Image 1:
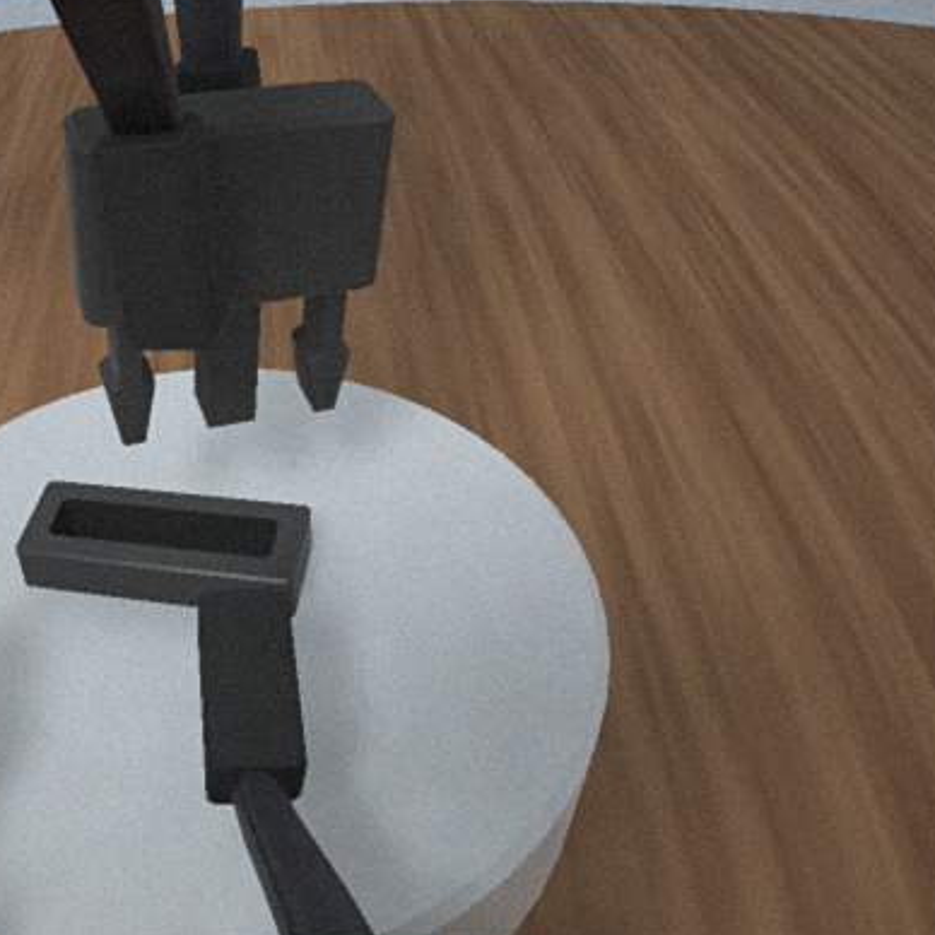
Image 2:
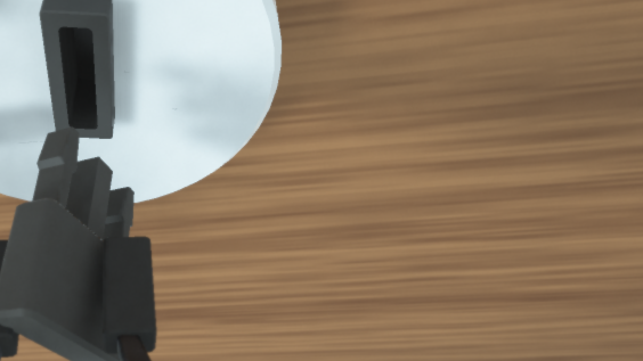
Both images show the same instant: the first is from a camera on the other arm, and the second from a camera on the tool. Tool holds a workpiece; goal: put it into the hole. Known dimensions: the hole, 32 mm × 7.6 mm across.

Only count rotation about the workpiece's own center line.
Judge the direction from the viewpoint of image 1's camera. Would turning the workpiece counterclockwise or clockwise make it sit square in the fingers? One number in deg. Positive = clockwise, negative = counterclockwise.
29

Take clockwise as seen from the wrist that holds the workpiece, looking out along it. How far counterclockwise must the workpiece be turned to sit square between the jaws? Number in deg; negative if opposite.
-29

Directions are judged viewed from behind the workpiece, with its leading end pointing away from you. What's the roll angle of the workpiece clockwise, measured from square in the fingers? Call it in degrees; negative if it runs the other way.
-29

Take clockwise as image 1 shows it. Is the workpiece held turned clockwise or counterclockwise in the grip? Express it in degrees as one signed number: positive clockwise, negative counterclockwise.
-29
